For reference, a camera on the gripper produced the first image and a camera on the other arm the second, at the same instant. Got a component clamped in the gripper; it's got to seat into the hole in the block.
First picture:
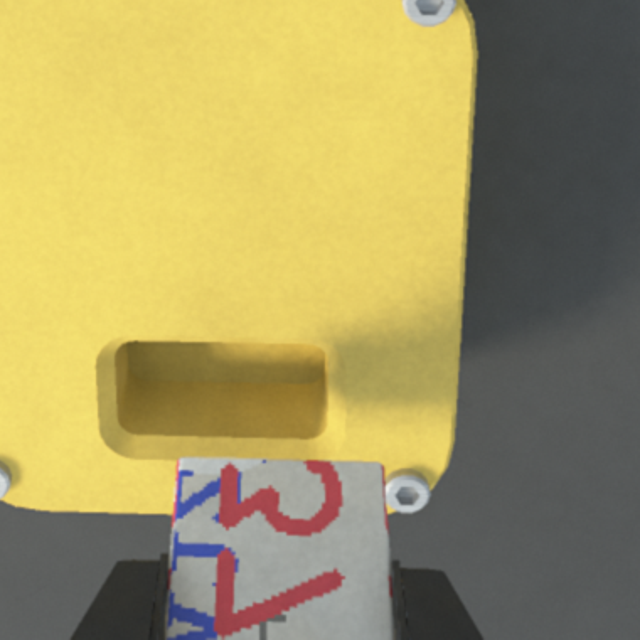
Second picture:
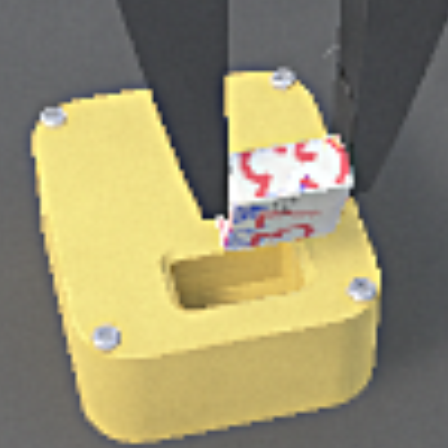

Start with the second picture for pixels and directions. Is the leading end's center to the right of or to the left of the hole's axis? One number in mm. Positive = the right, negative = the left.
6.9

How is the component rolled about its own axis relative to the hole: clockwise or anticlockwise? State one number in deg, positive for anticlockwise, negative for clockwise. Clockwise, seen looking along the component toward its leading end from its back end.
0

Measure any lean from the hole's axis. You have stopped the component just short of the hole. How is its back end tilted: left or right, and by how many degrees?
Right, 5°

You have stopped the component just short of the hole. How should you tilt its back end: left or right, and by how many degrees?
Left, 5°

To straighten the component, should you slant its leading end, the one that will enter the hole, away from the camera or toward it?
toward

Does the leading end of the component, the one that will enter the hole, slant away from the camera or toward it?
away

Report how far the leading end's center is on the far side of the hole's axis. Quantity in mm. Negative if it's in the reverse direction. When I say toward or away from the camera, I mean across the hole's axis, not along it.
1.2

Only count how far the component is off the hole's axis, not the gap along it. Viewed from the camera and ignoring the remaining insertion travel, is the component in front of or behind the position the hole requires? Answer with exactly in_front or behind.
behind
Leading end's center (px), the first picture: (279, 480)
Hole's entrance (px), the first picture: (220, 400)
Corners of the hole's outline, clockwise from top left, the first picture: (111, 349), (329, 354), (327, 450), (115, 445)
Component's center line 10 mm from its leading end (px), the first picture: (279, 571)
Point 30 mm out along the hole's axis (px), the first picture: (205, 590)
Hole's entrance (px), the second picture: (237, 268)
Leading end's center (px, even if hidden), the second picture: (274, 219)
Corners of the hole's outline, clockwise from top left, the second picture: (167, 255), (291, 233), (308, 282), (181, 305)
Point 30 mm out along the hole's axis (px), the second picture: (238, 162)
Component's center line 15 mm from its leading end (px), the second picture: (282, 190)
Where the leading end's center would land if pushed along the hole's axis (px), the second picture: (272, 264)
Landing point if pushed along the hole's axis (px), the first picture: (280, 406)

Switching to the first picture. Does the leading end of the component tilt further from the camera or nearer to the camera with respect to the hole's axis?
Nearer

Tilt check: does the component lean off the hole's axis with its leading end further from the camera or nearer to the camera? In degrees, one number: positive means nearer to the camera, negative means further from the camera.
22
